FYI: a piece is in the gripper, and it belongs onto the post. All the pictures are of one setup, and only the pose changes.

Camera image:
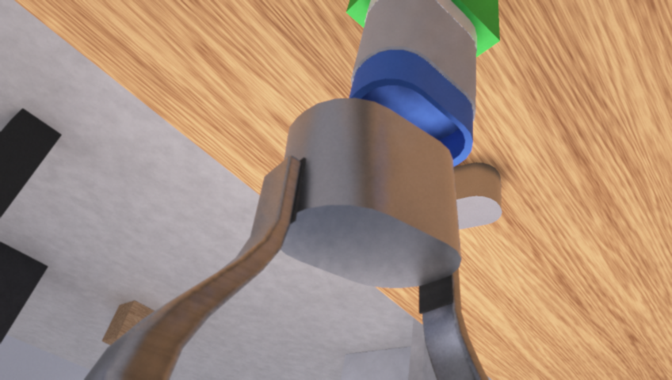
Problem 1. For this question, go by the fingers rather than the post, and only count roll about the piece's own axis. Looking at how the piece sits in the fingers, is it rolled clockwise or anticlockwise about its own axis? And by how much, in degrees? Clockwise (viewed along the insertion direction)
0.0°
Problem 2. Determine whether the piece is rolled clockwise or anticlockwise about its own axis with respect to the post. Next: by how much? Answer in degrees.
clockwise, 0.1°
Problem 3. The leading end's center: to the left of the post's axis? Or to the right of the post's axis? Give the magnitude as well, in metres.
left, 0.0096 m
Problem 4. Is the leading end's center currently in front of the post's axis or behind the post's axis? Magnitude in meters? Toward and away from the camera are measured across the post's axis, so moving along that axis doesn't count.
in front, 0.0073 m
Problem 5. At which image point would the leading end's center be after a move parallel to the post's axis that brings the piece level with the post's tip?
(380,107)
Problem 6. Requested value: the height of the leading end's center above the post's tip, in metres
0.0184 m

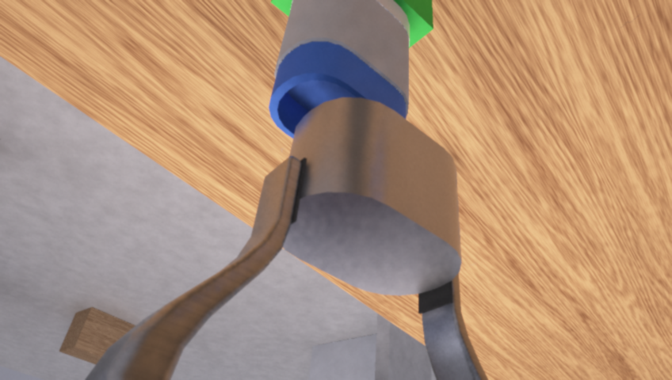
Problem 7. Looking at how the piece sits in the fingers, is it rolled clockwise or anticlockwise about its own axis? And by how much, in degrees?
0.0°
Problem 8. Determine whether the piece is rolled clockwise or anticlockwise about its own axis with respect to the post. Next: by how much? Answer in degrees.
anticlockwise, 2.0°
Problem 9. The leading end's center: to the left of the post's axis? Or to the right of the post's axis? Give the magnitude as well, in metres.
right, 0.0110 m
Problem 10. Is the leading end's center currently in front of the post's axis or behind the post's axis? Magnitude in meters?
behind, 0.0014 m
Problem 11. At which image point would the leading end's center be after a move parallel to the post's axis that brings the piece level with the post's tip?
(377,134)
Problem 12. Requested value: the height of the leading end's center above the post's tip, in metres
0.0092 m

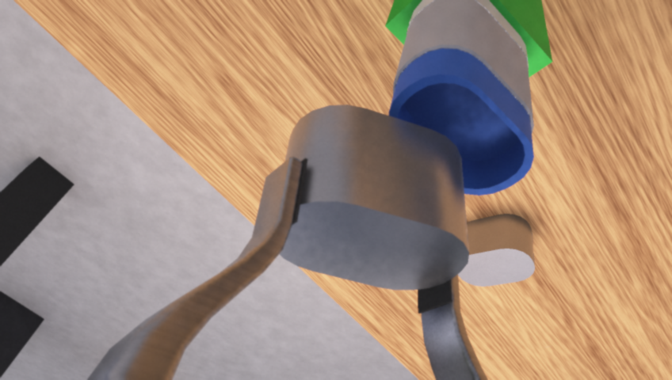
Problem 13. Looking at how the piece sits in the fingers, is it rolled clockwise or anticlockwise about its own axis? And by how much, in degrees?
anticlockwise, 20.7°
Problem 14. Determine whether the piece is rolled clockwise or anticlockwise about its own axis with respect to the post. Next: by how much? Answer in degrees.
anticlockwise, 20.7°
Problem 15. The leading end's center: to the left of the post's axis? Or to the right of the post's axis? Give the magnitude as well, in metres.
left, 0.0215 m
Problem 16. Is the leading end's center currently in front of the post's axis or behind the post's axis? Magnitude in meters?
behind, 0.0066 m
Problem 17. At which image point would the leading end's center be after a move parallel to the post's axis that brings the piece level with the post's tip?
(377,146)
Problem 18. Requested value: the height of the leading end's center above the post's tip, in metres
0.0047 m

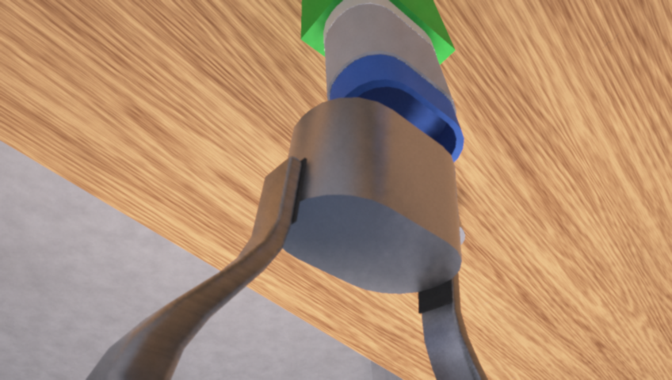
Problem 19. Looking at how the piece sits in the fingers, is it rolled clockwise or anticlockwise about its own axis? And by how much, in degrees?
0.0°
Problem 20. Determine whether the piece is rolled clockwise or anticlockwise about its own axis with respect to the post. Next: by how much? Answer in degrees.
0.0°
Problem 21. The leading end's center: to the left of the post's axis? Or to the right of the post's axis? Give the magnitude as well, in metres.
left, 0.0078 m
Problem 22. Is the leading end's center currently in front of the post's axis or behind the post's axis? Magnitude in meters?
in front, 0.0021 m
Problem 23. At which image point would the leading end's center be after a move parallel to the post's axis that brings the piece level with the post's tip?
(371,135)
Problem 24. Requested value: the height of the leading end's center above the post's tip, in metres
0.0099 m

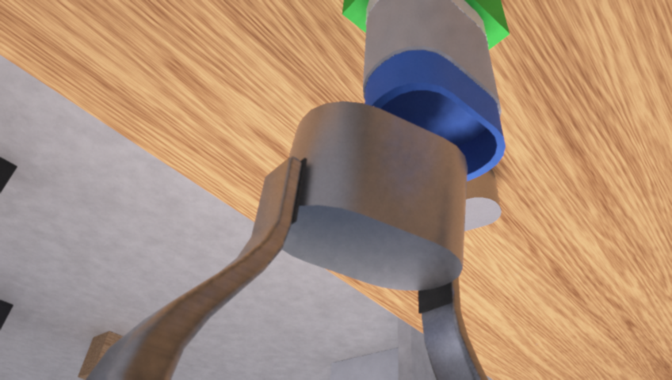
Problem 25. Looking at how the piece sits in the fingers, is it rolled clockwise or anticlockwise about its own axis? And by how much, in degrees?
anticlockwise, 14.7°
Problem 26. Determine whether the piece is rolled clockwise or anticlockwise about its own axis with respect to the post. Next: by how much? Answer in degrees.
anticlockwise, 14.4°
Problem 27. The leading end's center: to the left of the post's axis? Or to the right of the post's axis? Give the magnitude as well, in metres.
left, 0.0146 m
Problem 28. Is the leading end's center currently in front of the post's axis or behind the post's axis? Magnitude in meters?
behind, 0.0002 m
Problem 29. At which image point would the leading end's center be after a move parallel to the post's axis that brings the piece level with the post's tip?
(381,141)
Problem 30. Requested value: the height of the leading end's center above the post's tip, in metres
0.0050 m
